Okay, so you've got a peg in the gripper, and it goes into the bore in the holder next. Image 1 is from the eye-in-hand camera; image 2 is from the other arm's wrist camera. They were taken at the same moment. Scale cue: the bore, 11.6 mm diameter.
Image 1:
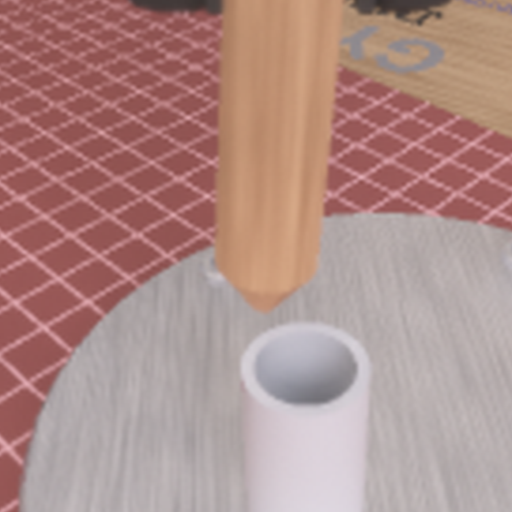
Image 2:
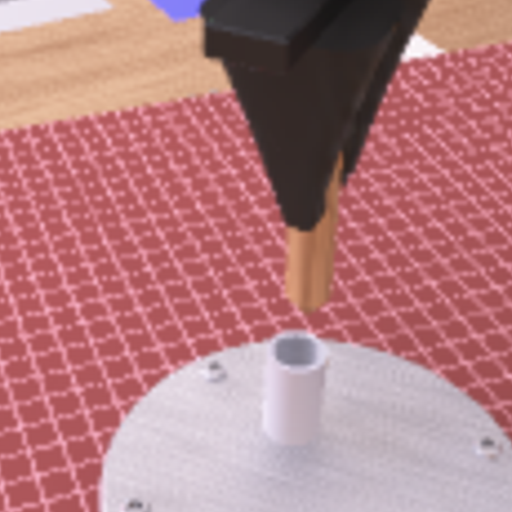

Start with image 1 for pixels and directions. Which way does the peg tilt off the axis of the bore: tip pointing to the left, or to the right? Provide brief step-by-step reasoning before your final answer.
Tip at x=263, y=305
30 mm back along its center line: x=279, y=57
If it were straight, that would be at x=258, y=57
The difference has a component of 21.1 px to the right
At about 10.96 px/mm, that's 21.1 / 10.96 = 1.9 mm
Its top leans asin(1.9 / 30) = 4° that way, so its tip points to the left
=> left
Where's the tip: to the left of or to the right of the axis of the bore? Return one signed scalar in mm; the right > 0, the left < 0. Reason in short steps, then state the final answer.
Tip at x=263, y=305, bore at x=305, y=366
Gap along the axis ≈ 8.9 mm
Pushed straight in, it lands at x=264, y=366
Its miss has a component of 40.7 px to the left
Scale that way ≈ 8.96 px/mm
Offset = 40.7 / 8.96 = 4.5 mm
=> -4.5
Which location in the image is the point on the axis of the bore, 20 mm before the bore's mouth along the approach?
x=306, y=223
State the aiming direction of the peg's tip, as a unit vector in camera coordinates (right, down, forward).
[-0.06, 0.86, 0.51]
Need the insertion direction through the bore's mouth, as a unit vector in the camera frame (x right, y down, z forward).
[0.00, 0.86, 0.51]
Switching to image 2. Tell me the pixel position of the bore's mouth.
x=297, y=351
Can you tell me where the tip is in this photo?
x=307, y=311
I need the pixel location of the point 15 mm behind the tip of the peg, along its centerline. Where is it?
x=310, y=263
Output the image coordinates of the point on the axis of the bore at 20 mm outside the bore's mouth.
x=302, y=285
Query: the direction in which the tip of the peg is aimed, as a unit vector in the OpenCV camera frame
[0.03, 0.73, 0.68]
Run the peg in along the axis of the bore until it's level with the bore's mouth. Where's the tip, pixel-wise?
x=304, y=339
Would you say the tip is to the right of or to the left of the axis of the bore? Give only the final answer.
right
